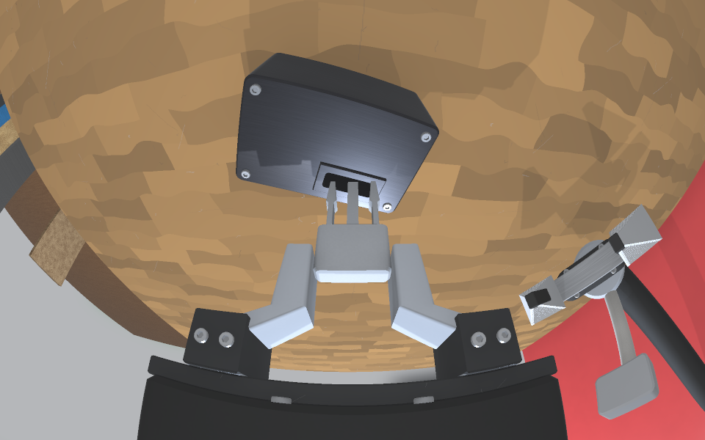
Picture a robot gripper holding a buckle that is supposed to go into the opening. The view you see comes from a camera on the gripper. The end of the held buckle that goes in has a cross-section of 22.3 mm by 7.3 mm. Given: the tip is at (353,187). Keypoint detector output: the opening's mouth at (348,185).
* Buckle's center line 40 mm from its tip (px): (352,262)
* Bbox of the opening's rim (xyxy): [321, 171, 376, 198]
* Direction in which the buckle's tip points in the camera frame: [0.01, -0.74, 0.67]
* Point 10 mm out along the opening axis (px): (348,200)
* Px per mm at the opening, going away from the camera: 1.7
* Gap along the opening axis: 0.4 mm
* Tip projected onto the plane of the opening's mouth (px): (353,186)
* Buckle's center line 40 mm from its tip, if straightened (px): (354,260)
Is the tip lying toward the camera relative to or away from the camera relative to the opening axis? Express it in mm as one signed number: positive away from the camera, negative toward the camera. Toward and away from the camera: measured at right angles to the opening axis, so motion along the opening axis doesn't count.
0.7
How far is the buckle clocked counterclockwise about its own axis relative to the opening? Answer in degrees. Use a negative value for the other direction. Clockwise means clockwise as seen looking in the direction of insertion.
19
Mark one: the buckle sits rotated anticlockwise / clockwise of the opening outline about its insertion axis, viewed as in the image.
anticlockwise
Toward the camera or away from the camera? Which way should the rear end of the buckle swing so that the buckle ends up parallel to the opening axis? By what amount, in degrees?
Toward, 2°
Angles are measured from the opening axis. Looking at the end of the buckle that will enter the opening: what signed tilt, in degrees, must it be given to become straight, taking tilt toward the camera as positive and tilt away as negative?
-2°
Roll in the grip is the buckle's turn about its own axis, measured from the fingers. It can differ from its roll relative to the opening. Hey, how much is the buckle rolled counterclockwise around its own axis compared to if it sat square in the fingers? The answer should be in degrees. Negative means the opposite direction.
1
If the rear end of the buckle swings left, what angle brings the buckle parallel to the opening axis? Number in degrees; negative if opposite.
-1
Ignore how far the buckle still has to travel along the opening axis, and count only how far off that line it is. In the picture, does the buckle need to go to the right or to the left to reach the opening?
It needs to go to the left.
